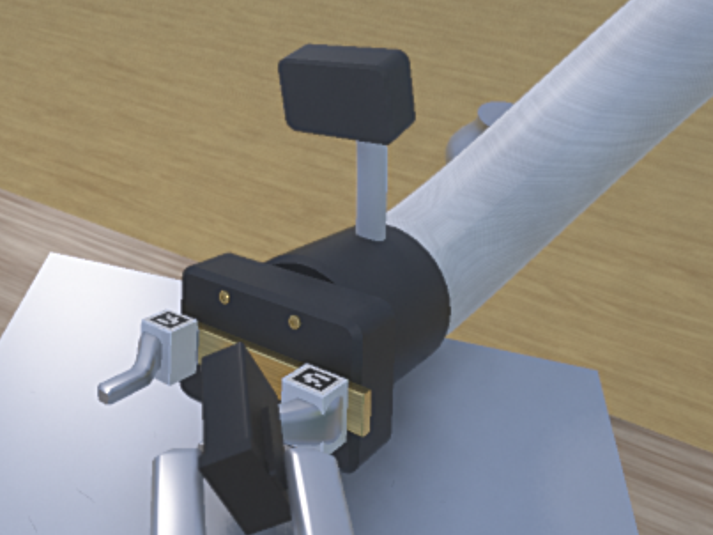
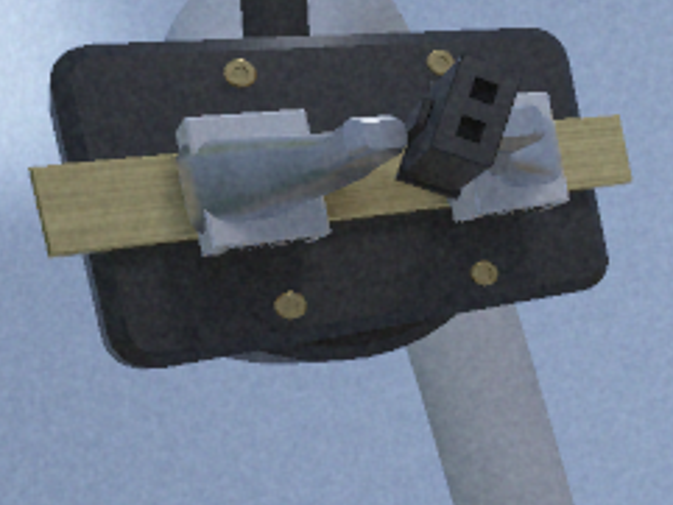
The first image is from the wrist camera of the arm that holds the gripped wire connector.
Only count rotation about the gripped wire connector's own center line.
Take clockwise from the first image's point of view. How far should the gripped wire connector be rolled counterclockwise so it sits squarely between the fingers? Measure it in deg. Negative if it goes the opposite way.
-28.4
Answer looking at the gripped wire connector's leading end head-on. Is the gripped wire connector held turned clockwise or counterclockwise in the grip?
clockwise
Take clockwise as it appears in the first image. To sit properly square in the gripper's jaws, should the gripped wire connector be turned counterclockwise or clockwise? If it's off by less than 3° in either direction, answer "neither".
clockwise
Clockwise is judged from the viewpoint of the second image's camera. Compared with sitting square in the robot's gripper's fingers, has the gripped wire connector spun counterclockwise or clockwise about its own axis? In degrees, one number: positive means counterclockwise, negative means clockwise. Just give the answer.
-28.4
